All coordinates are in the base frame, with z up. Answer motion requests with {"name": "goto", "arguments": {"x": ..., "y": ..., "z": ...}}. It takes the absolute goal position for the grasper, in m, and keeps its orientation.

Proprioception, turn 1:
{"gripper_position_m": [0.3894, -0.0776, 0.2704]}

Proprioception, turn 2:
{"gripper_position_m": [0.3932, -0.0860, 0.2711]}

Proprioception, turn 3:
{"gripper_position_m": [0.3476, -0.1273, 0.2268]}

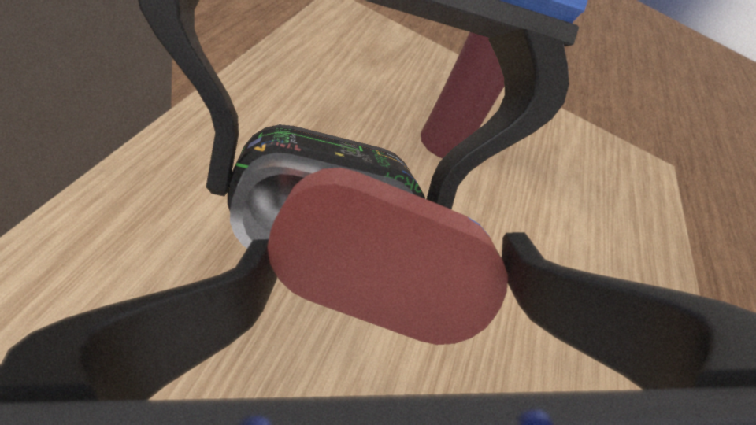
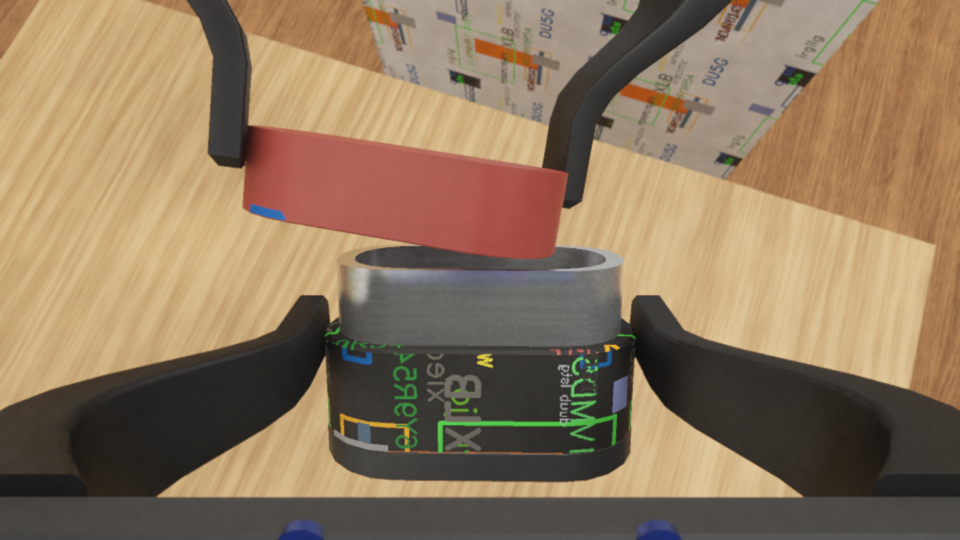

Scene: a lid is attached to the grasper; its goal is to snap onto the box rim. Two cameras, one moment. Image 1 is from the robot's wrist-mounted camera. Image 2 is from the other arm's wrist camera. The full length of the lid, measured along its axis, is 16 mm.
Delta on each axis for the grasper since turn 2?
[-0.0456, -0.0413, -0.0443]
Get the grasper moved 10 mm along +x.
{"name": "goto", "arguments": {"x": 0.3576, "y": -0.1273, "z": 0.2268}}
